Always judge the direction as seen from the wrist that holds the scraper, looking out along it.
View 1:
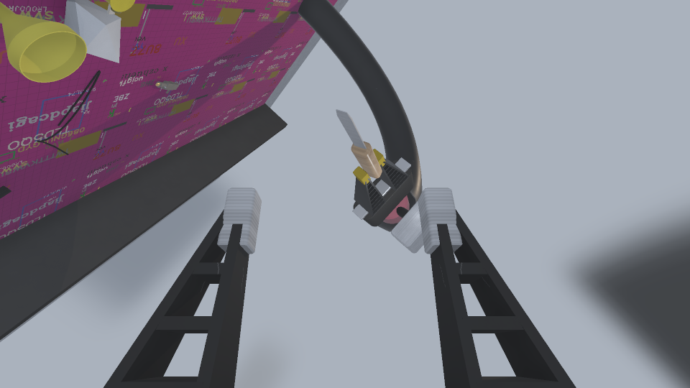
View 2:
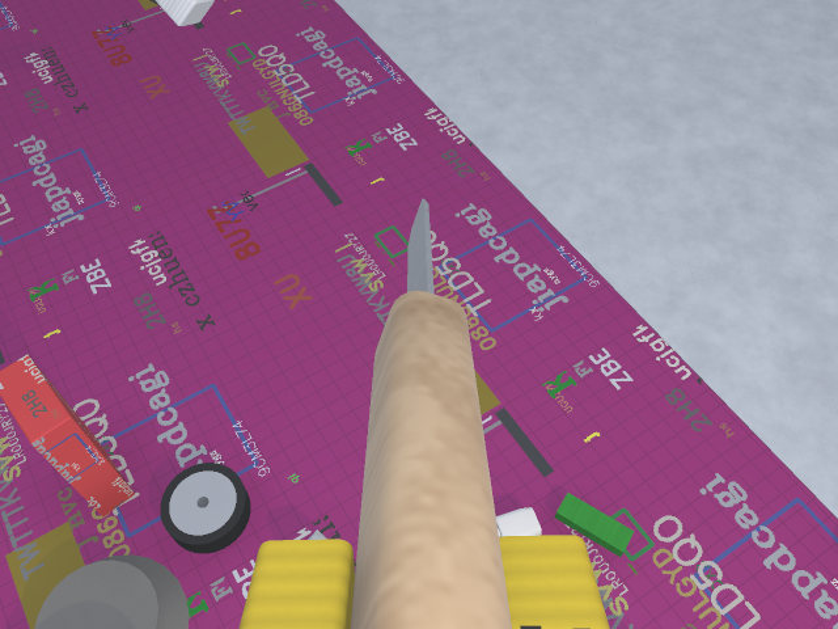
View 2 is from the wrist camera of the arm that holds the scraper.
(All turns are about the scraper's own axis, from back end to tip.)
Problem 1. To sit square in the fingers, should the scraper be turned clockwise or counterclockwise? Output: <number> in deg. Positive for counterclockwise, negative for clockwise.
20
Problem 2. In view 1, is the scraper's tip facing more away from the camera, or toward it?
toward
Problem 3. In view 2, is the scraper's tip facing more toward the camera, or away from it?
away
